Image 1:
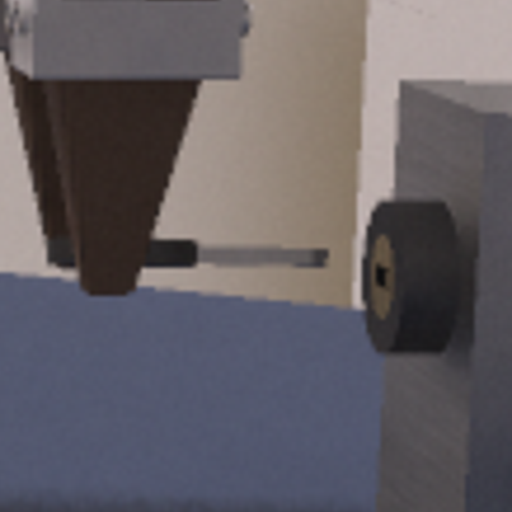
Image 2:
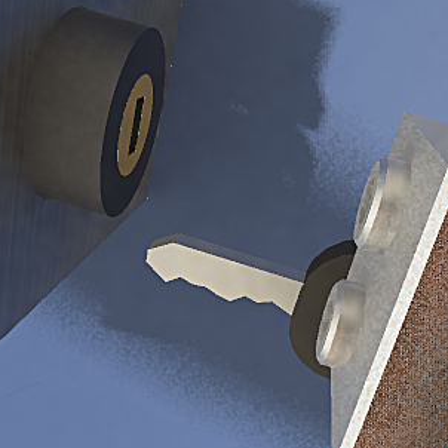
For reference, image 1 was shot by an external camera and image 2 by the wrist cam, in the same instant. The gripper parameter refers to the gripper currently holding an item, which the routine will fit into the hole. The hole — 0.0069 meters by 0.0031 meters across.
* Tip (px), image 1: (326, 258)
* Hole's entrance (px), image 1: (382, 276)
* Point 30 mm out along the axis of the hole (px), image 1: (179, 277)
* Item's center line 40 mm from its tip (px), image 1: (58, 251)
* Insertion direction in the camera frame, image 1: [0.93, 0.04, 0.36]
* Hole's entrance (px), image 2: (135, 126)
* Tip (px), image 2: (150, 250)
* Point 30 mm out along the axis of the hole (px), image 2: (375, 193)
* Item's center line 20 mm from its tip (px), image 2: (297, 296)
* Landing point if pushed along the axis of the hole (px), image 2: (116, 241)
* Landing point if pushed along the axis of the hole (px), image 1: (355, 258)
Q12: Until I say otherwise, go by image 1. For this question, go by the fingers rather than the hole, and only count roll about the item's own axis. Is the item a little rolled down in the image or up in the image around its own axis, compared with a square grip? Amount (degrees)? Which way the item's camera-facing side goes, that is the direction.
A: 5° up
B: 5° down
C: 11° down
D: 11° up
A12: D
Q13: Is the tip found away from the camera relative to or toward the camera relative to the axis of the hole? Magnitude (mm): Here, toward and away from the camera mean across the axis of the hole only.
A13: Away, 15.0 mm
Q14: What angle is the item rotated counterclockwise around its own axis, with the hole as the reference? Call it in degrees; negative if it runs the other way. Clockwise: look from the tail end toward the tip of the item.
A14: +11
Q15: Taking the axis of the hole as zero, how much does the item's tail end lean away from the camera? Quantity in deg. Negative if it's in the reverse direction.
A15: +1
